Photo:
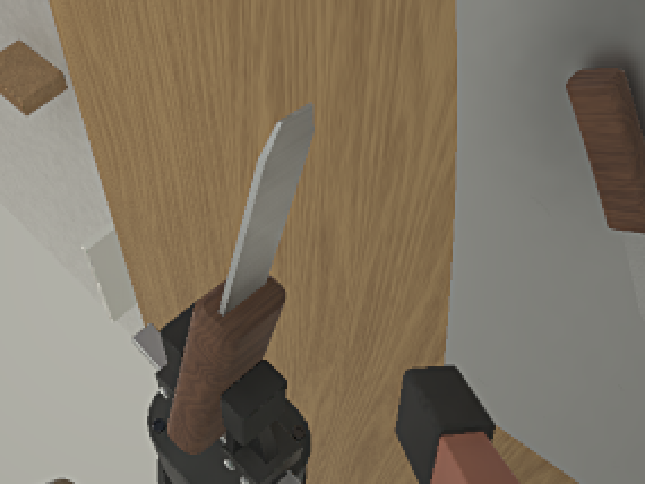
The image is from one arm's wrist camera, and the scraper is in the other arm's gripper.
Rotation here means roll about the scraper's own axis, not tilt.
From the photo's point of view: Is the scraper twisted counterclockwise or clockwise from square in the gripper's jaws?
Counterclockwise
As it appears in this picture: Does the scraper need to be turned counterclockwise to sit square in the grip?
No
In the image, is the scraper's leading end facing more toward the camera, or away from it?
Toward
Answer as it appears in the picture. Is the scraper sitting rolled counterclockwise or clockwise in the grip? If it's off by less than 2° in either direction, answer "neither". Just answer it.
Counterclockwise
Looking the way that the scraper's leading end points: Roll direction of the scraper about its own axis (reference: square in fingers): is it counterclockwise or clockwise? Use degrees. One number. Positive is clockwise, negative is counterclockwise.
+4
